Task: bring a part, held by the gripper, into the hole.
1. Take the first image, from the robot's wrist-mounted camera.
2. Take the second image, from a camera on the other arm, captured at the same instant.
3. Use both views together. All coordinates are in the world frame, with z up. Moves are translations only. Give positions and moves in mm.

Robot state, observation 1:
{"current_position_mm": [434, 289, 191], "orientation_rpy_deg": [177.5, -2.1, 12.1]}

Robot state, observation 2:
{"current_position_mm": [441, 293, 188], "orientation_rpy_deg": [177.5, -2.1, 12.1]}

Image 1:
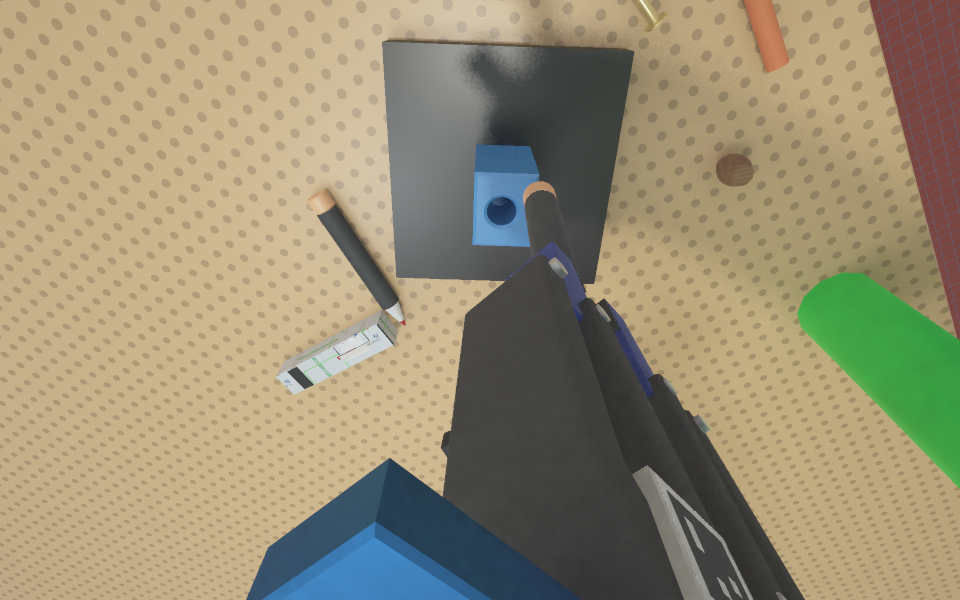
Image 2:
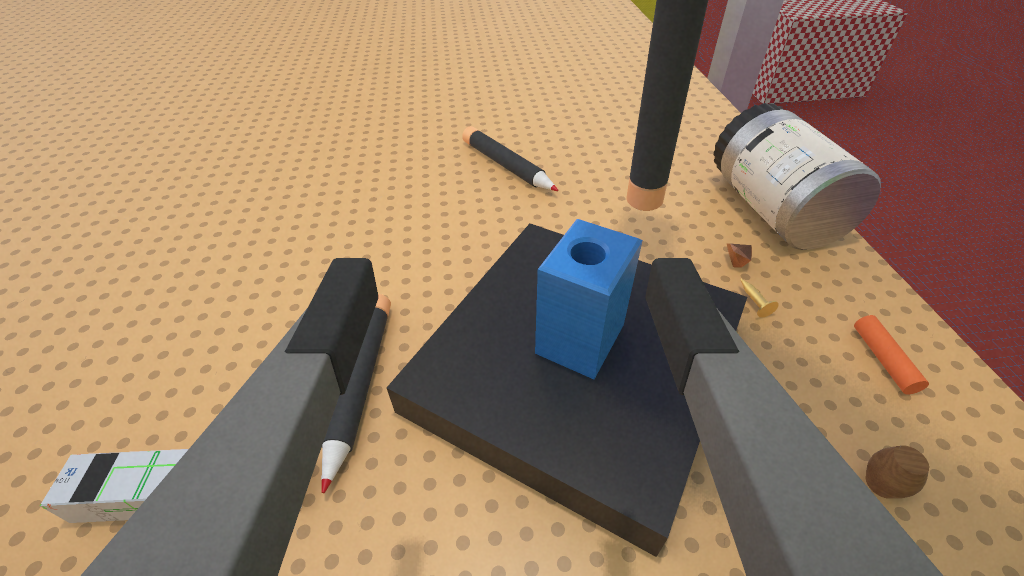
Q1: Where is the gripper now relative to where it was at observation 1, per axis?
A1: [7, 4, -3]
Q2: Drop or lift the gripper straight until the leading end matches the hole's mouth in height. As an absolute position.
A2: [441, 293, 167]
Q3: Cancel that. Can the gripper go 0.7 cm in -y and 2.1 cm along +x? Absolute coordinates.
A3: [462, 286, 188]
